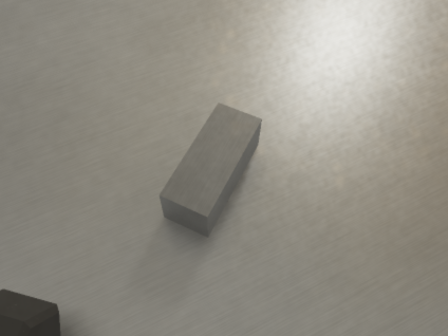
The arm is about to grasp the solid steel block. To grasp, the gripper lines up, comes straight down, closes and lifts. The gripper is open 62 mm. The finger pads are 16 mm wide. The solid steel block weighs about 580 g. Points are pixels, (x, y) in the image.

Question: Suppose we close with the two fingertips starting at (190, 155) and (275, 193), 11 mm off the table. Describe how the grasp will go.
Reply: It's held firmly, and lifts cleanly.
